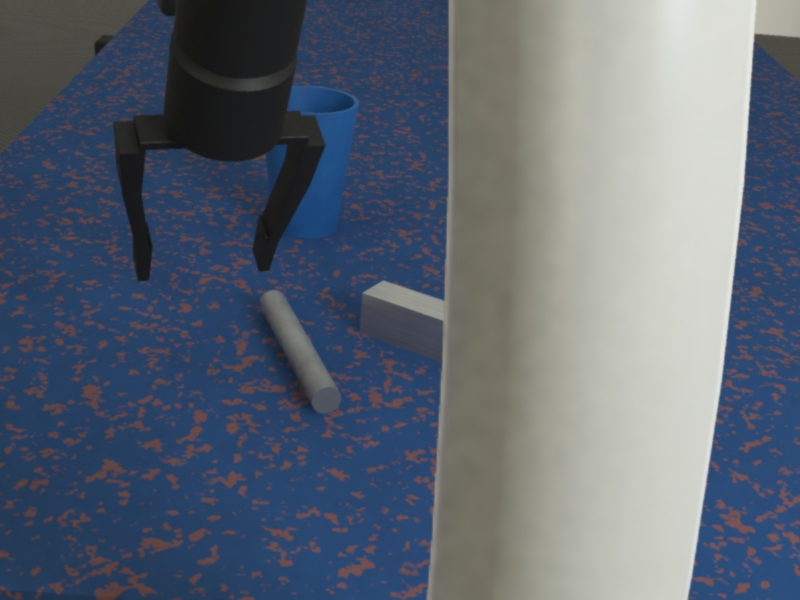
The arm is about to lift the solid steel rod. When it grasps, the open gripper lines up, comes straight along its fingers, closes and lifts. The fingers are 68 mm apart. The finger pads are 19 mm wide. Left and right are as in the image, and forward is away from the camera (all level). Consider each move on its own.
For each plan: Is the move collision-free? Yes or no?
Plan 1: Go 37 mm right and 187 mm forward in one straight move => No
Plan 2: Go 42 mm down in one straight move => Yes
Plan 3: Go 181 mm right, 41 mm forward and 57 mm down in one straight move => No
